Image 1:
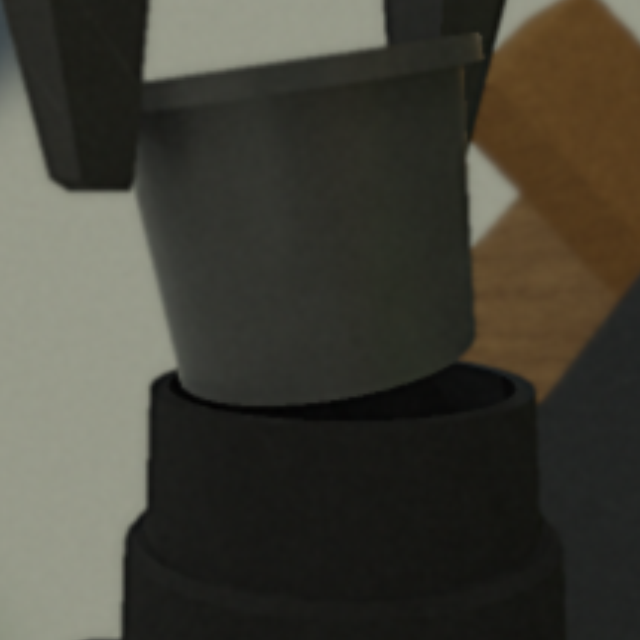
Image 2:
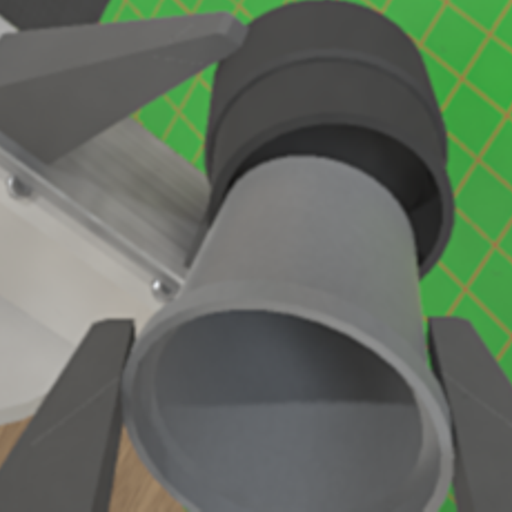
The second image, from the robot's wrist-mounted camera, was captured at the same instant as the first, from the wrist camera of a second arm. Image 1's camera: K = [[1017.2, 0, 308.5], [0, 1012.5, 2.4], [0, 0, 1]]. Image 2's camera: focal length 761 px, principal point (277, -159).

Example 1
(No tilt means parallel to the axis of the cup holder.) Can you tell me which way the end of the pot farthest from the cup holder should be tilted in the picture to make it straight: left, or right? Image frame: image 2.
Right
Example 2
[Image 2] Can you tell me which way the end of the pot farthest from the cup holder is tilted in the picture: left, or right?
Left
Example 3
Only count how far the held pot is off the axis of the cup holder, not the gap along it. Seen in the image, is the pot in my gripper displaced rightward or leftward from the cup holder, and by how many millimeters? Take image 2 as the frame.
Leftward, 2.0 mm
